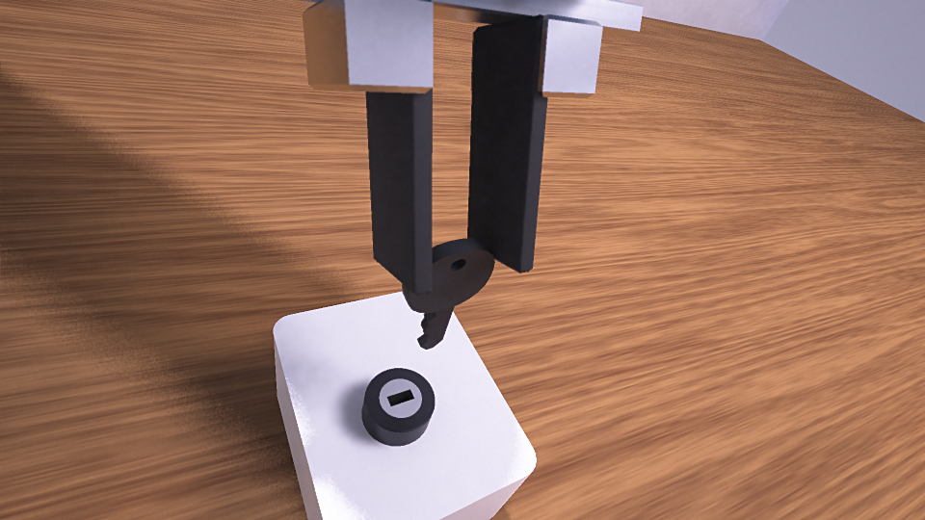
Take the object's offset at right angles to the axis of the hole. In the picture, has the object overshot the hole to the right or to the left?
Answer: It has overshot to the right.
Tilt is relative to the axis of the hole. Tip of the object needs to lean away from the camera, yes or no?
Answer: No
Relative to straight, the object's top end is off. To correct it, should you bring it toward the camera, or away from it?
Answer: away
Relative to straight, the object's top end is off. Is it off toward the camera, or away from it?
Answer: toward
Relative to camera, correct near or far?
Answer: Near
